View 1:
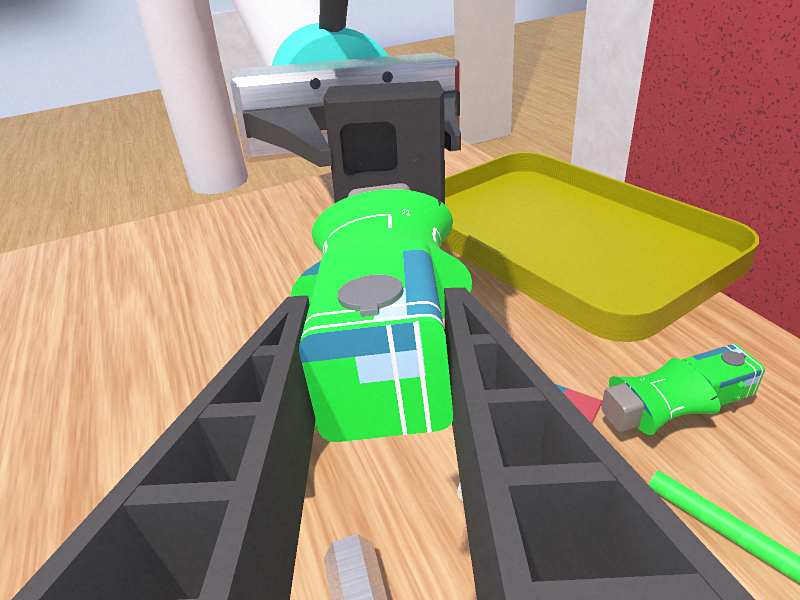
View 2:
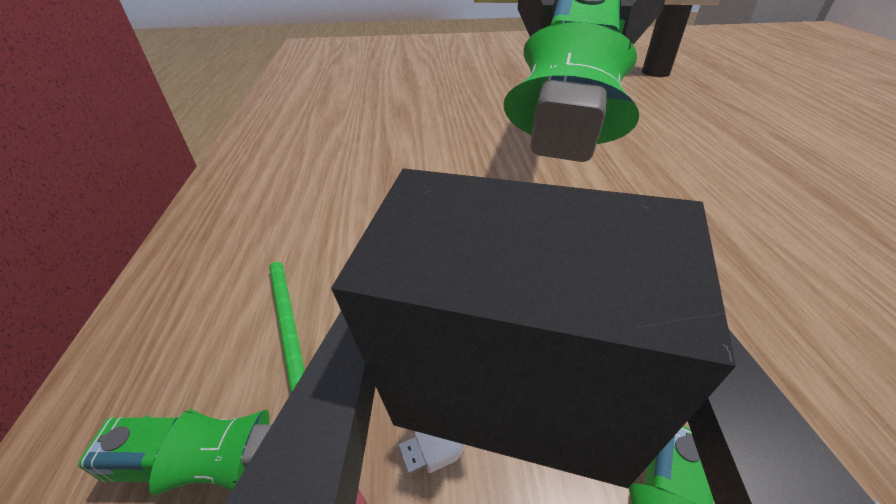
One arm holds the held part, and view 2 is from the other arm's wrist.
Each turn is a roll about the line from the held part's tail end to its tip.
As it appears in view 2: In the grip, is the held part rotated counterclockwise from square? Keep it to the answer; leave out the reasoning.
no
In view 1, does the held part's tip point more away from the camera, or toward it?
away
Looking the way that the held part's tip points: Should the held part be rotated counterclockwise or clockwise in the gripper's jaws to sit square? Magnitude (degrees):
4.1 deg clockwise
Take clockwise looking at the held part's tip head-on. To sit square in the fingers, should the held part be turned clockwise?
no
